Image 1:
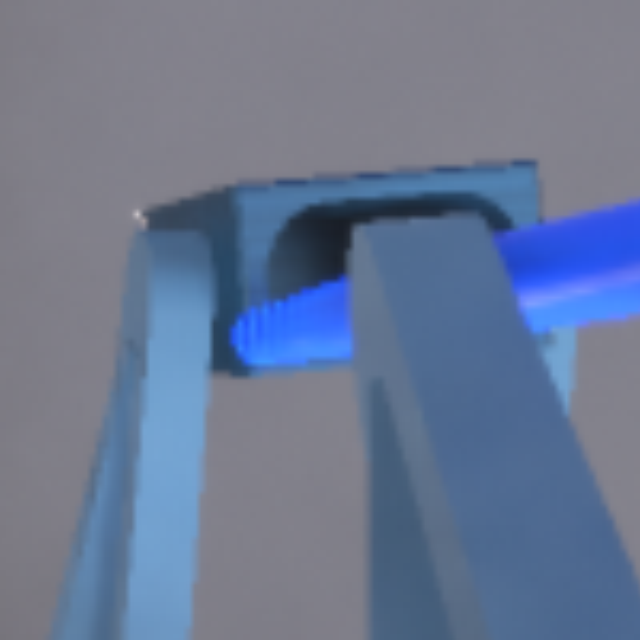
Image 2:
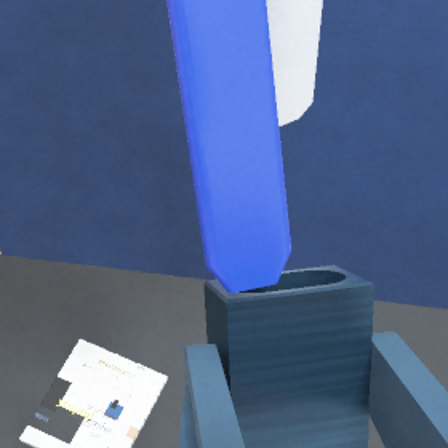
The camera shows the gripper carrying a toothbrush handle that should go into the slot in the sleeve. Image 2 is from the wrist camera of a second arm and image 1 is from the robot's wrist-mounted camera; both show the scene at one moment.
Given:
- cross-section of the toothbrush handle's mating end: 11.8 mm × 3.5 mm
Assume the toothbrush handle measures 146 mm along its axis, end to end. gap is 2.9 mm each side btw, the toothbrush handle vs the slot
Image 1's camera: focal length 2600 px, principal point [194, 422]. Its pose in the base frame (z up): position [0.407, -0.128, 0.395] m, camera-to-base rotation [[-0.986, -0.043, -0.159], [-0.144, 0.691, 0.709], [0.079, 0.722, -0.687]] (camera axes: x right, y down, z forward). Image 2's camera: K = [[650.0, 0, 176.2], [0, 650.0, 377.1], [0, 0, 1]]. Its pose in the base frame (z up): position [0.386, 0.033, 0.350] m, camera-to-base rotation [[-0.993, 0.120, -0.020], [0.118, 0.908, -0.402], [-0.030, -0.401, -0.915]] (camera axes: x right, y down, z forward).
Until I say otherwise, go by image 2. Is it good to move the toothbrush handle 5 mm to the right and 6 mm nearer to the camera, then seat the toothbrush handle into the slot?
No. That move goes the wrong way. Tilt the toothbrush handle's back end 5° to the right, pivoting on its leading end. Move the toothbrush handle 5 mm to the right and 6 mm further from the camera. Then slide it straight in.
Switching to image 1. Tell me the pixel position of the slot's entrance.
[396, 267]
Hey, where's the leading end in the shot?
[315, 332]
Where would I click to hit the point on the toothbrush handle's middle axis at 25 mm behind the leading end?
[381, 317]
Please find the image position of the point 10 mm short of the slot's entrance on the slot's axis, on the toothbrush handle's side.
[438, 262]
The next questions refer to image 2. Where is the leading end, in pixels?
[252, 287]
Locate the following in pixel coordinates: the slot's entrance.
[285, 281]
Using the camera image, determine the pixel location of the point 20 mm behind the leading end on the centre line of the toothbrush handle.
[233, 131]
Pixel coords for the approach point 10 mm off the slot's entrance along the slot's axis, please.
[284, 209]
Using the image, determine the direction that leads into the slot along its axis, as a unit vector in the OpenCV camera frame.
[0.07, 0.93, 0.37]
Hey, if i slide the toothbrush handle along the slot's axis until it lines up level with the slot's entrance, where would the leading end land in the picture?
[252, 292]
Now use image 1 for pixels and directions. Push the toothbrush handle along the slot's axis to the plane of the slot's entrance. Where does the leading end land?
[312, 332]
